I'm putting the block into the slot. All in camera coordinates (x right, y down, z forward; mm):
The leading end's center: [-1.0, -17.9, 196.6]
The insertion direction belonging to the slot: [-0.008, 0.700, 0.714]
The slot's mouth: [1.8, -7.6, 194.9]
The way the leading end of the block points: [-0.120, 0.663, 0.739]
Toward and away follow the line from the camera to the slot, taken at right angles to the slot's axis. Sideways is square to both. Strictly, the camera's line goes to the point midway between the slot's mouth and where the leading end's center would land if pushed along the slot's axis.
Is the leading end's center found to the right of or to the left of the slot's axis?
left

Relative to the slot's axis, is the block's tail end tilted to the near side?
yes

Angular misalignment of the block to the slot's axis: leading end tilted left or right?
left

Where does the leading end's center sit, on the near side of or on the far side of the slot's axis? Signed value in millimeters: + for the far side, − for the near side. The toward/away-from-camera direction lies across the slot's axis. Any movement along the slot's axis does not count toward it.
8.5
